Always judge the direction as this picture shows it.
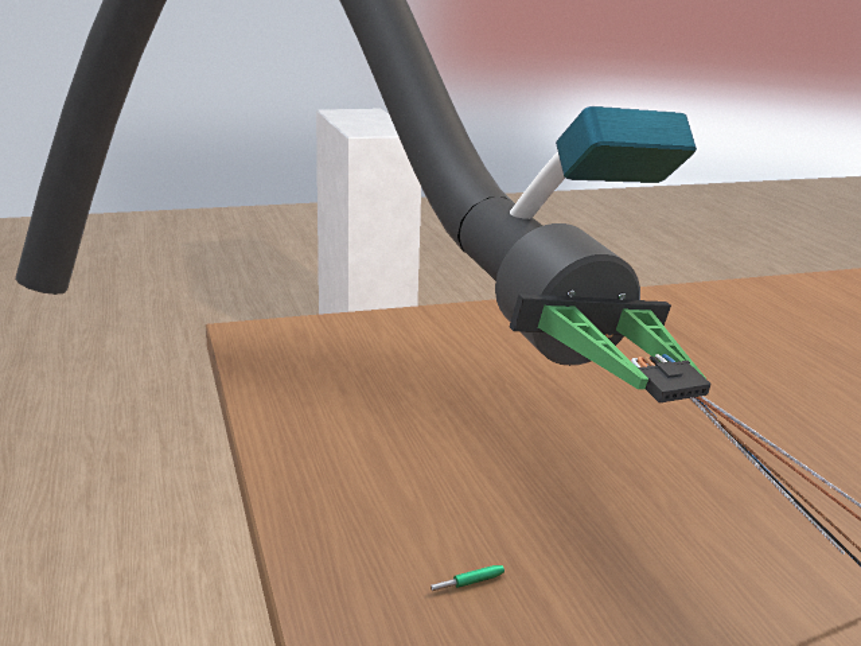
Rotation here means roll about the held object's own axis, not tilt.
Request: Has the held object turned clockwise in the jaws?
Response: No
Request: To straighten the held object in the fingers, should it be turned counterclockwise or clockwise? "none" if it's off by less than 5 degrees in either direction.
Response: Clockwise
